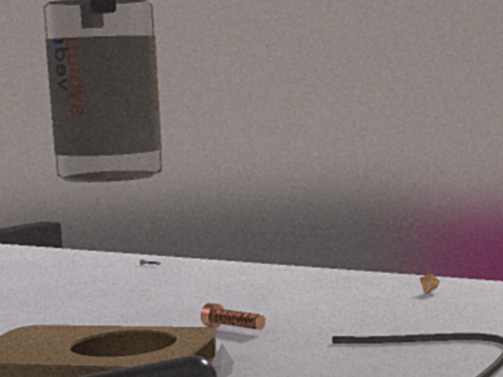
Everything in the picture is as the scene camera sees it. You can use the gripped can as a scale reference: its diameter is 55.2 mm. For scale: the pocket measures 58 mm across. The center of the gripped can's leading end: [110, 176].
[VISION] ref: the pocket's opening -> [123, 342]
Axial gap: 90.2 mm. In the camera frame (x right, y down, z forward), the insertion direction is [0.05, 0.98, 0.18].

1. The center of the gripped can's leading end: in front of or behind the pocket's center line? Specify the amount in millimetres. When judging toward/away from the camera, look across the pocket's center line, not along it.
Unclear from this view: probably between 5.0 mm in front and 7.0 mm behind. A closer look or another angle would help.

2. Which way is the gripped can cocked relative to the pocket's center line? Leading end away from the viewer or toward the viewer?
away

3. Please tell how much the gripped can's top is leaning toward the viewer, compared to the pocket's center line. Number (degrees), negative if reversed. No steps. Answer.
2
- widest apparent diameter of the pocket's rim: 108 px
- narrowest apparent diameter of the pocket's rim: 26 px
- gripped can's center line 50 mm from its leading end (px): [103, 78]
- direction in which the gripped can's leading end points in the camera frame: [0.03, 0.98, 0.22]
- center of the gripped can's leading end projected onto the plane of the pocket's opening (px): [122, 343]
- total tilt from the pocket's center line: 3 degrees
